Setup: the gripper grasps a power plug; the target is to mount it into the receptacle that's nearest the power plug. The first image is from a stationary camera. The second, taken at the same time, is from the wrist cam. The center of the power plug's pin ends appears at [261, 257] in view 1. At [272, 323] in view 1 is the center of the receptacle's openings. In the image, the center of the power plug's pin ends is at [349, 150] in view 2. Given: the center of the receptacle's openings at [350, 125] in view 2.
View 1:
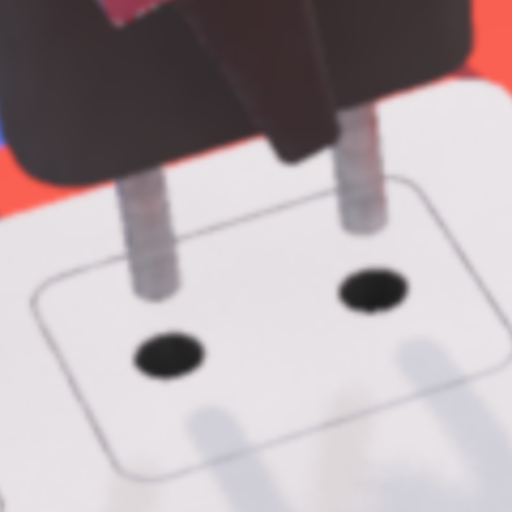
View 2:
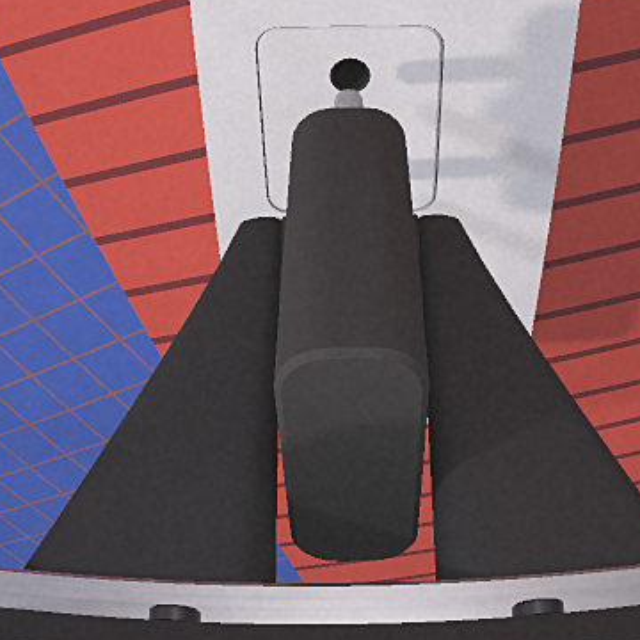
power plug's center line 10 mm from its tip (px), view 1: [249, 165]
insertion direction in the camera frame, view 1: [0.07, 0.71, 0.71]
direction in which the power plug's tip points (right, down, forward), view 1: [0.07, 0.71, 0.70]
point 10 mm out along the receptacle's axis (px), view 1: [259, 234]
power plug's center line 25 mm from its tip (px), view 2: [350, 255]
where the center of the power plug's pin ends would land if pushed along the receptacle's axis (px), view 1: [270, 320]
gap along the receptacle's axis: 0.007 m

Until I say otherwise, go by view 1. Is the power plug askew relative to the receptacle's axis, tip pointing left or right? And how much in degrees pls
0.2° left

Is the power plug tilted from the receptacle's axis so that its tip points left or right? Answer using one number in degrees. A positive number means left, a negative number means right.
0.2
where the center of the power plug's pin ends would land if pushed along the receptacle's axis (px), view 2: [348, 125]
